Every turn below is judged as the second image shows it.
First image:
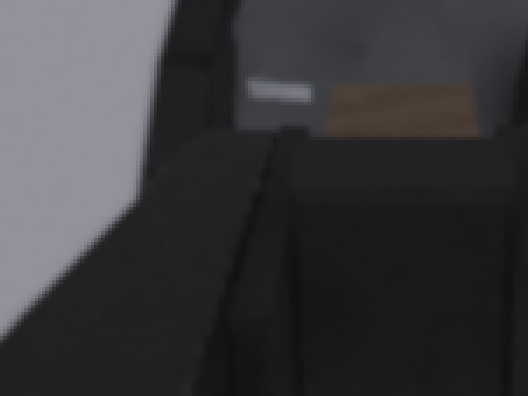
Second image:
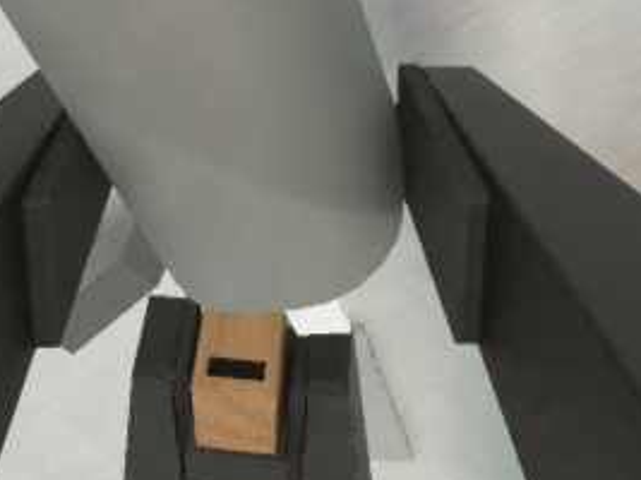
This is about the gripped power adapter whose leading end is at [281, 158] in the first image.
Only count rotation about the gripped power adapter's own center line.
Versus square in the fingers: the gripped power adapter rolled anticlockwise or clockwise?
Clockwise
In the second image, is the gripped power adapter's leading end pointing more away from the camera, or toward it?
Away
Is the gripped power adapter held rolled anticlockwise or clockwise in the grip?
Clockwise
